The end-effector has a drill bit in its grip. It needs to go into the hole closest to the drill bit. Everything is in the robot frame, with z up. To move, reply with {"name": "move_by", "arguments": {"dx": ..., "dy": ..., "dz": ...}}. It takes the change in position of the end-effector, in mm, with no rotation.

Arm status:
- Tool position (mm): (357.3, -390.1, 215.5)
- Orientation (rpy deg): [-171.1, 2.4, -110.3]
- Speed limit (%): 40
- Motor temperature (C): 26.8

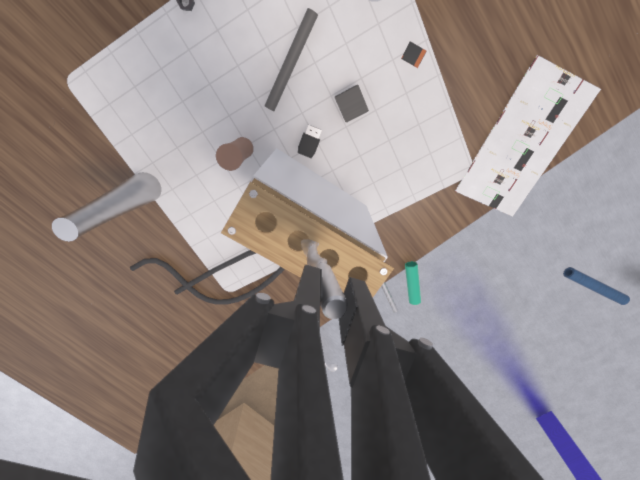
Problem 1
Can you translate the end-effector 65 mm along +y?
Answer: {"name": "move_by", "arguments": {"dx": 0.0, "dy": 65.0, "dz": 0.0}}
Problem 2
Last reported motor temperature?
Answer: 26.8 C
